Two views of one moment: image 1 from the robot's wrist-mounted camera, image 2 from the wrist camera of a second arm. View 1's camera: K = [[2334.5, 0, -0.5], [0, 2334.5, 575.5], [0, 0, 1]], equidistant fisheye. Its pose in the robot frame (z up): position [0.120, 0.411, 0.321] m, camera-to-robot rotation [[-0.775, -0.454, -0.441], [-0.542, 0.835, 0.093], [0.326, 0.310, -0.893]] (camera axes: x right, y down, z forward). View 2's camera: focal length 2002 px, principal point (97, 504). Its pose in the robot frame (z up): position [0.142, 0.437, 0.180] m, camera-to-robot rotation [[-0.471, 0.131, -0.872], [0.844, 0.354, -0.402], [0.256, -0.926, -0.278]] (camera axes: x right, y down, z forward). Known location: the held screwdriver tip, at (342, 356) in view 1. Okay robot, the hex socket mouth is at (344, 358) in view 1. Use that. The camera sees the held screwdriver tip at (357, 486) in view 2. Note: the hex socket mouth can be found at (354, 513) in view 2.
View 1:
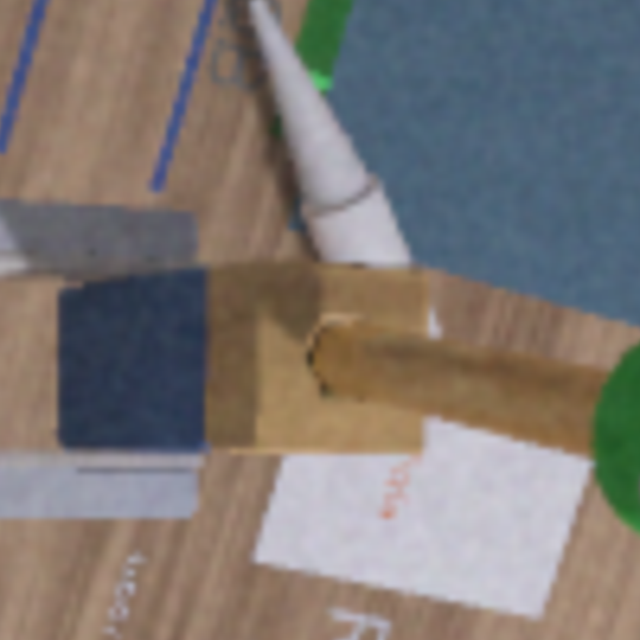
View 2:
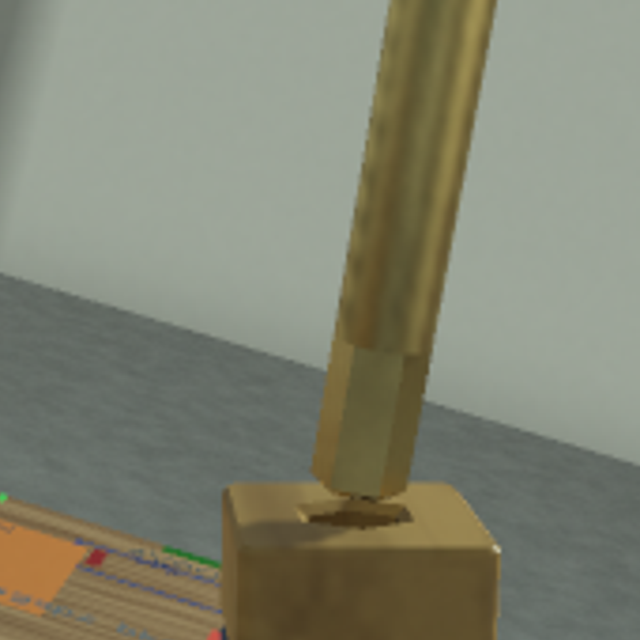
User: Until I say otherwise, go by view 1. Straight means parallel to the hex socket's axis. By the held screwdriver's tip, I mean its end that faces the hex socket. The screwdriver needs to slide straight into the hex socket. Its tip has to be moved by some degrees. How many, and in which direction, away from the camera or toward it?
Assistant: 6 degrees, toward the camera.

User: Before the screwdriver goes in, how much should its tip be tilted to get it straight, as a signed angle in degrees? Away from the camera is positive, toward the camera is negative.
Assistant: -6°

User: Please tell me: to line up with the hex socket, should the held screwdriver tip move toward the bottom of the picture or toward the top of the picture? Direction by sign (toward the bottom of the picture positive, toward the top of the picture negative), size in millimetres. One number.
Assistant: 0.1

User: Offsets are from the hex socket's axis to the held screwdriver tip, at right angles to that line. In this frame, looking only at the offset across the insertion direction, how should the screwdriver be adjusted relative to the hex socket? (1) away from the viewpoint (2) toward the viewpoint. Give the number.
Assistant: 1

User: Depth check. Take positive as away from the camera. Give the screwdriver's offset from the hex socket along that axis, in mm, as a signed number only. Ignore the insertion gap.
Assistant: -1.4

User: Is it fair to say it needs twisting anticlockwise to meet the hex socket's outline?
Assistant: No

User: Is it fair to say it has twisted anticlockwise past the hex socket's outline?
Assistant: Yes

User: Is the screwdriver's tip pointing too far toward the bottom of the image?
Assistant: No

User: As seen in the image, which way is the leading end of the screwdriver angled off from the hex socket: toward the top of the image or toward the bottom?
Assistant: top
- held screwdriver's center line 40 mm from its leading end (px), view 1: (579, 410)
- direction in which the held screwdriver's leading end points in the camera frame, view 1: [-0.28, -0.18, 0.94]
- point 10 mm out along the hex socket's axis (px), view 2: (358, 364)
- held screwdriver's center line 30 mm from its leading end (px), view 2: (439, 22)
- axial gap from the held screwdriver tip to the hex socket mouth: 2.2 mm
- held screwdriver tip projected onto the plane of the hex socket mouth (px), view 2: (356, 518)
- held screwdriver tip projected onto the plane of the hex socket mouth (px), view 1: (329, 357)

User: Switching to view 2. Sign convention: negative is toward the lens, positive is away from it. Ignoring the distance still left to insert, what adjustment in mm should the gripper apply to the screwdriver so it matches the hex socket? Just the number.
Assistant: 1.4

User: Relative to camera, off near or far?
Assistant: Near
